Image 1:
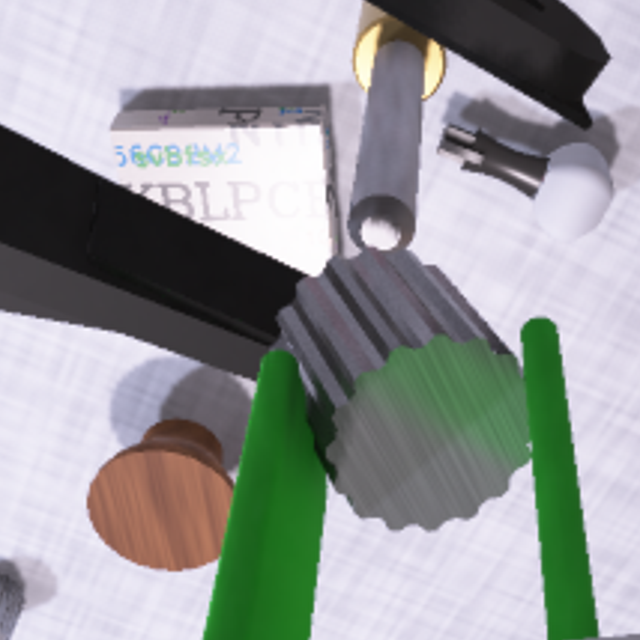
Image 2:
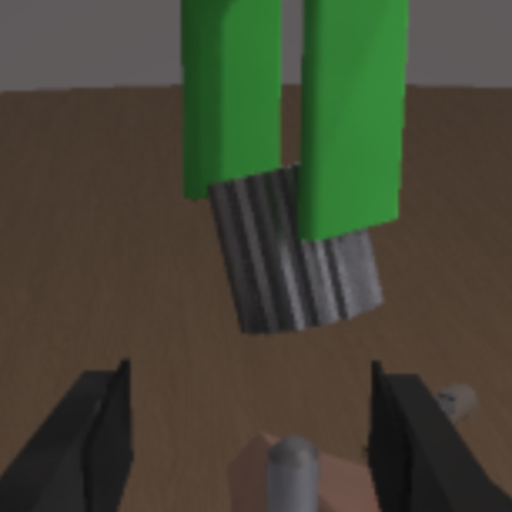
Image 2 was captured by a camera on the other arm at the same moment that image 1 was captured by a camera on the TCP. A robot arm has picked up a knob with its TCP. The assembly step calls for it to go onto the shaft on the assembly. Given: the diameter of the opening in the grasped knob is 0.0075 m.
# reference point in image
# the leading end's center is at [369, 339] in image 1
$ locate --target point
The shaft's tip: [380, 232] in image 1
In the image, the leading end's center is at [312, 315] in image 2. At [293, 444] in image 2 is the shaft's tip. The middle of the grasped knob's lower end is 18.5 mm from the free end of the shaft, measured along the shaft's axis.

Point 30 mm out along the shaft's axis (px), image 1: [364, 387]
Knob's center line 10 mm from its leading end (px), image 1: [402, 387]
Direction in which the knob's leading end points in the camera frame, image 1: [-0.33, -0.51, 0.79]
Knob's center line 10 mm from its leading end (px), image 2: [294, 239]
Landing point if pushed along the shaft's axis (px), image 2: [307, 440]
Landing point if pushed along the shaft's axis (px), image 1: [379, 250]
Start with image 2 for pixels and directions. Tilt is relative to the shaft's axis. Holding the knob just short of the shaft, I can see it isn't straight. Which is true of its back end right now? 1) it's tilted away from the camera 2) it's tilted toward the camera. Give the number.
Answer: 1
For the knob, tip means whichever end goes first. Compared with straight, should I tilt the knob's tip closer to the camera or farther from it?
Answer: Farther from the camera.
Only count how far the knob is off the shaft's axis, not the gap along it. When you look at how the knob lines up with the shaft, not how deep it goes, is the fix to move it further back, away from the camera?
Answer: No
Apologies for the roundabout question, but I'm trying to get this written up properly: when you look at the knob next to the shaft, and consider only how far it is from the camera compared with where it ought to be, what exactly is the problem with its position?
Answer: It's too far from the camera
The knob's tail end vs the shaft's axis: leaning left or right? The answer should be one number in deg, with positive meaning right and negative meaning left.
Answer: -15
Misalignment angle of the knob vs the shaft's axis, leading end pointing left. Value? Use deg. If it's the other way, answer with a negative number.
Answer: -15
